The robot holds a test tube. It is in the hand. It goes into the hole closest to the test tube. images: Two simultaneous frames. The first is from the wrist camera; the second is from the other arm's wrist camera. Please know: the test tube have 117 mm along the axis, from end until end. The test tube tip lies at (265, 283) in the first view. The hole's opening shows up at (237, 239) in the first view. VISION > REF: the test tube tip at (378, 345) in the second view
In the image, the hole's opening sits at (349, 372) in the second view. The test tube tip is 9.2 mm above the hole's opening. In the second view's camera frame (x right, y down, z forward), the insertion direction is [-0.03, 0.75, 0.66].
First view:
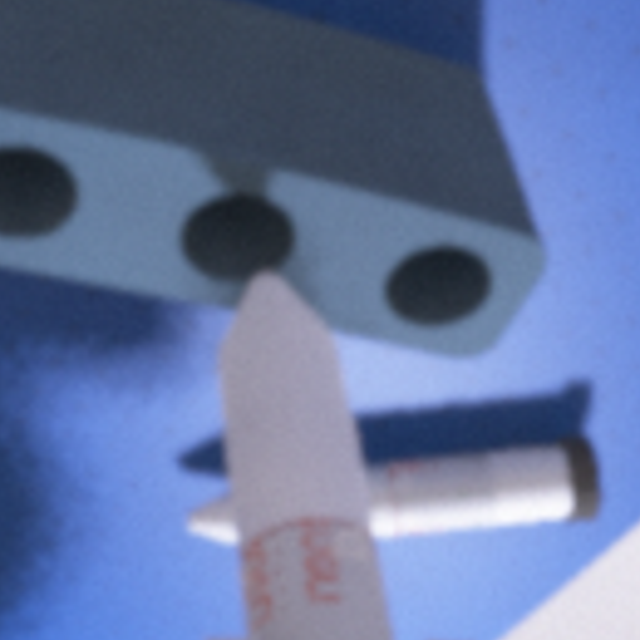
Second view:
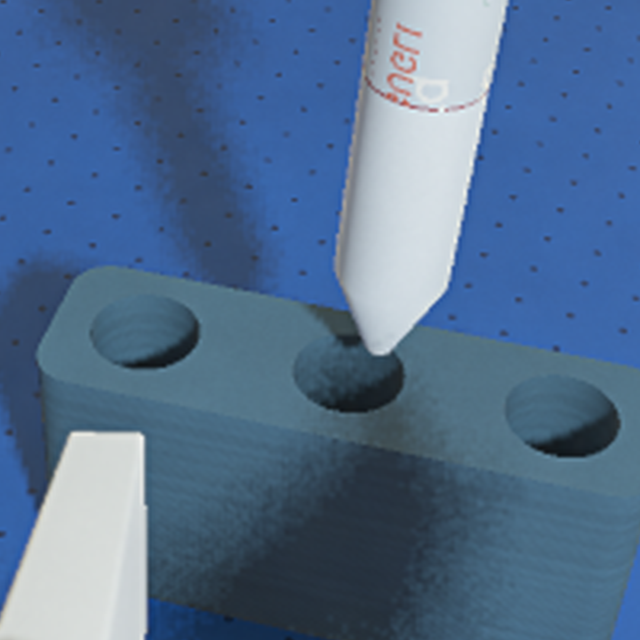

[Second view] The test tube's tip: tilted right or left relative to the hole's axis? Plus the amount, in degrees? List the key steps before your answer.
Tip at (378, 345)
50 mm back along its center line: (418, 117)
If it were straight, that would be at (403, 116)
The difference has a component of 15.3 px right
At about 6.33 px/mm, that's 15.3 / 6.33 = 2.4 mm
Its back end leans asin(2.4 / 50) = 3° that way, so its tip points left
Final answer: 3 deg left
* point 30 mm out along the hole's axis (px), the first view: (246, 360)
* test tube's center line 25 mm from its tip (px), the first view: (282, 389)
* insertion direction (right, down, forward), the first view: [-0.01, -0.80, 0.60]
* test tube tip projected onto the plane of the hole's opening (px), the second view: (374, 381)
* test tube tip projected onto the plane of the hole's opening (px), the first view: (262, 249)
